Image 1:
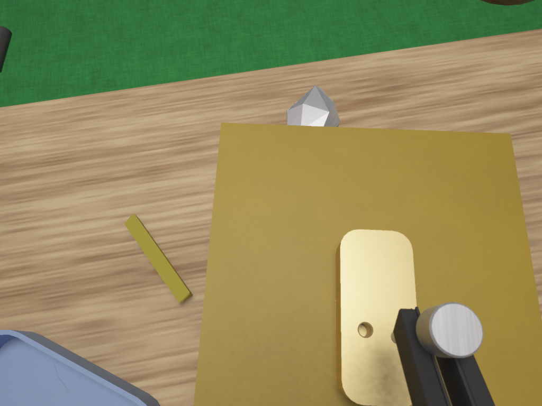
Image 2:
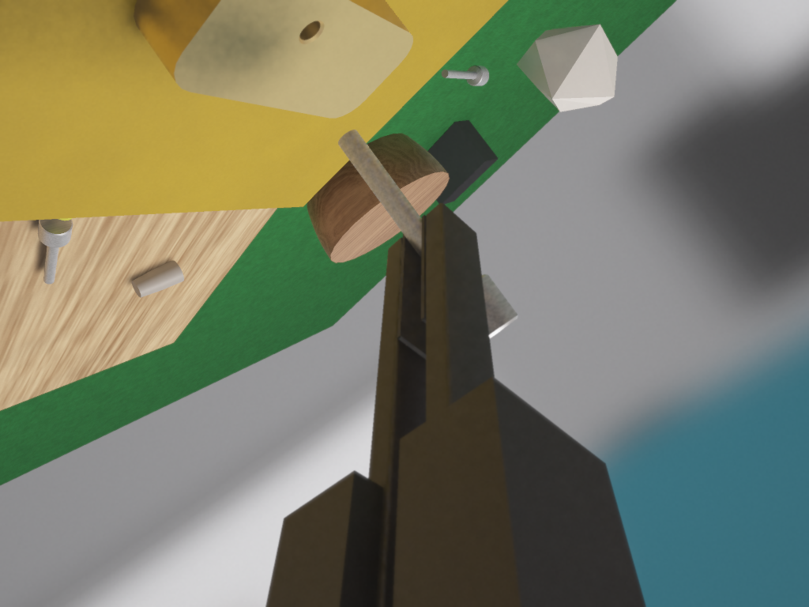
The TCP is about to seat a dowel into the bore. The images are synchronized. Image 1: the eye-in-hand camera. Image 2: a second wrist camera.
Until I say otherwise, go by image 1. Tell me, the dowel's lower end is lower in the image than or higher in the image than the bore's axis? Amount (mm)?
lower, 3.7 mm
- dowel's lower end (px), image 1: [397, 337]
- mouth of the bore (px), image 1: [365, 329]
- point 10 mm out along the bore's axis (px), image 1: [370, 328]
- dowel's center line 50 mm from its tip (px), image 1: [455, 329]
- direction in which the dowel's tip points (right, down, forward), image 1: [0.00, 0.34, 0.94]
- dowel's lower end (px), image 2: [347, 137]
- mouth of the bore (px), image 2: [311, 32]
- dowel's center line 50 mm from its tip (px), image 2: [490, 332]
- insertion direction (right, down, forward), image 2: [-0.58, -0.81, 0.12]
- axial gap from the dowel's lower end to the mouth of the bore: 23.8 mm
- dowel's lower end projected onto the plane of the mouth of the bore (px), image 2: [284, 51]
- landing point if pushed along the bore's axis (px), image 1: [381, 339]
